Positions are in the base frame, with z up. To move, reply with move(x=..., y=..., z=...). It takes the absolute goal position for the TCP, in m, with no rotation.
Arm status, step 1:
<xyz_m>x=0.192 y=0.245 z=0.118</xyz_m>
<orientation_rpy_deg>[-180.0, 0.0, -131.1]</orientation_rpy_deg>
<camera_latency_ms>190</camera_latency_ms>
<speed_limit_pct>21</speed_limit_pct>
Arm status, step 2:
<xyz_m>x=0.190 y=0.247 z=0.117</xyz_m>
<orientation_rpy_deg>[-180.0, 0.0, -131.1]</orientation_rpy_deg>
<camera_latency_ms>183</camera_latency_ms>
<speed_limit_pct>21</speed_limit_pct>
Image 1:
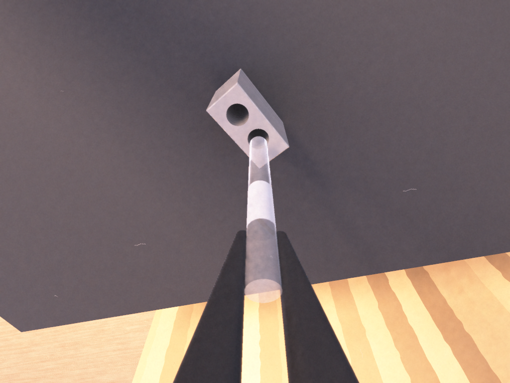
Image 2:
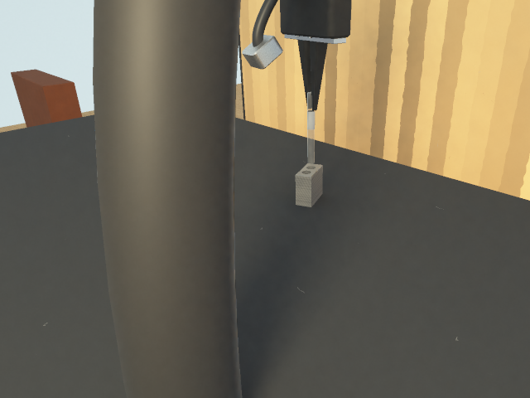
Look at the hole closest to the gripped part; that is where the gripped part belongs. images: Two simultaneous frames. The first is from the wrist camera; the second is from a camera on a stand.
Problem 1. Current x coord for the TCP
0.190
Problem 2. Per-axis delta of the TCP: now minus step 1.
x=-0.002 y=0.002 z=-0.001
